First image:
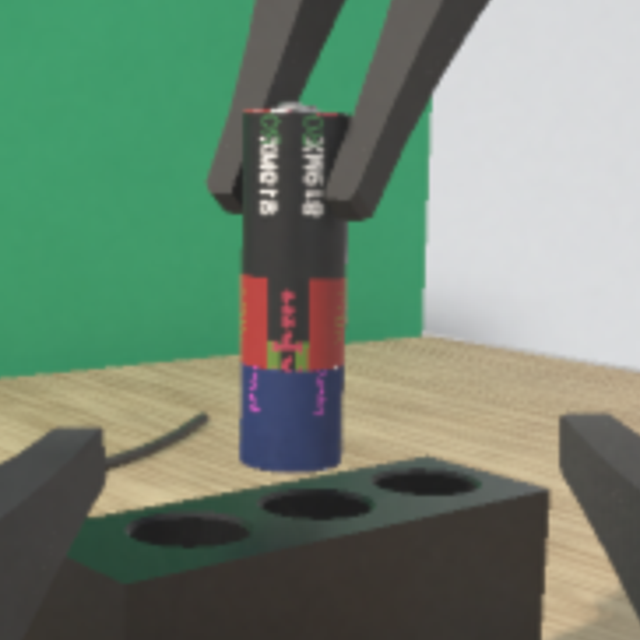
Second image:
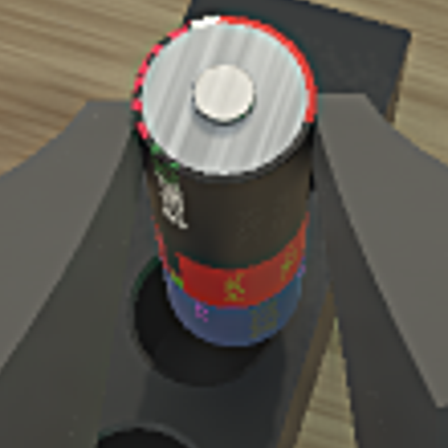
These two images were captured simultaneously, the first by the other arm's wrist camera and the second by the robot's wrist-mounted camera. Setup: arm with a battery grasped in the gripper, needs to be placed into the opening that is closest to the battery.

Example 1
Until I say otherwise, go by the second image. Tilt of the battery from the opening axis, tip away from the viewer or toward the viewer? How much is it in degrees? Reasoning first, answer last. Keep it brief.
If it were straight, the battery would be seen about 17° from end-on
It's seen about 17° from end-on
Its back end leans 17 - 17 = 0°
Answer: 0 degrees

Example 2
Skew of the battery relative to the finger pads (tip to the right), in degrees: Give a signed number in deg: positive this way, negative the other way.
0

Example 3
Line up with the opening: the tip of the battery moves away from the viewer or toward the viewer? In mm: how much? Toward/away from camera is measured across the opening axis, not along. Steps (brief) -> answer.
The second image: tip at (234, 281), opening at (203, 311)
The first image: tip at (290, 462), opening at (316, 503)
Let g be the gap along the axis, d the offset away from the second image's camera, and s the offset to the right in the second image
s ≈ 5.3 mm
In the second image it looks 3.9 mm out along the axis: 0.28 g + 0.96 d - 0.04 s = 3.9
In the first image it looks 8.3 mm out along the axis: 0.96 g - 0.24 d + 0.11 s = 8.3
Solving: g = 8.5 mm, d = 1.8 mm
Answer: 1.8 mm toward

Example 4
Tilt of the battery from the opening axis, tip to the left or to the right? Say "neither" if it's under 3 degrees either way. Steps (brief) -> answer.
Tip at (234, 281)
50 mm back along its center line: (227, 162)
If it were straight, that would be at (227, 162)
The difference has a component of 0.0 px to the right
At about 7.94 px/mm, that's 0.0 / 7.94 = 0.0 mm
Its back end leans asin(0.0 / 50) = 0° that way
Answer: neither
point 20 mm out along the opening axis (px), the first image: (319, 408)
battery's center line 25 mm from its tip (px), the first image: (293, 341)
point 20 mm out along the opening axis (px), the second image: (199, 273)
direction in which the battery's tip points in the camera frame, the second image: [0.00, 0.40, 0.92]
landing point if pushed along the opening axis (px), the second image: (235, 297)
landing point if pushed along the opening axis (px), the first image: (289, 501)
